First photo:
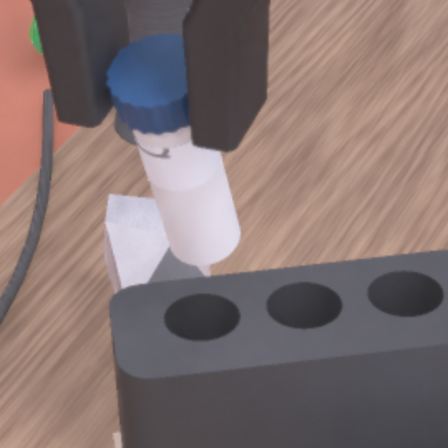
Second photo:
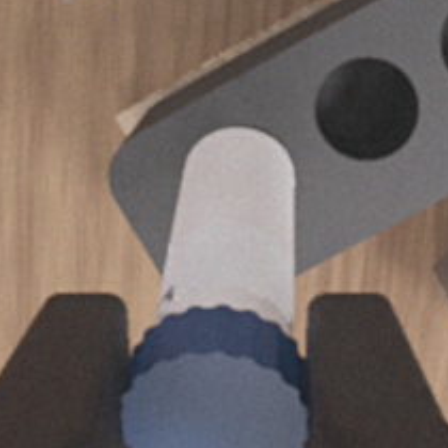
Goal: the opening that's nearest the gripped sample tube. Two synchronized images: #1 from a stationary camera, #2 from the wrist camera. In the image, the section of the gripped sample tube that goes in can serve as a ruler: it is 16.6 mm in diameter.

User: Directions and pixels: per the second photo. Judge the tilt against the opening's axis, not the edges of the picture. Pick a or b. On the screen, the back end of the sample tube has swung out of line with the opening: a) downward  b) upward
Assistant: a

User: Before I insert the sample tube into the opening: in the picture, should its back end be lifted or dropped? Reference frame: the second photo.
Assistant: Lifted

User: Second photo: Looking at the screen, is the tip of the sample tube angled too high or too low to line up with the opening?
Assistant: Too high

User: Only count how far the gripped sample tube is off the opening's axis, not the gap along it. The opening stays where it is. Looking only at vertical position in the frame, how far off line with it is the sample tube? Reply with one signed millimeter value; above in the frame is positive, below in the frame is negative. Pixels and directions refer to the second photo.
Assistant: +5 mm

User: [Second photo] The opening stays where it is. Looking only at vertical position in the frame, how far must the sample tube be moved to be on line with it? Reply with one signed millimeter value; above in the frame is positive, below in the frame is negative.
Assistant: -5 mm

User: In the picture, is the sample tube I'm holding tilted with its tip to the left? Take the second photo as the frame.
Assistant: No
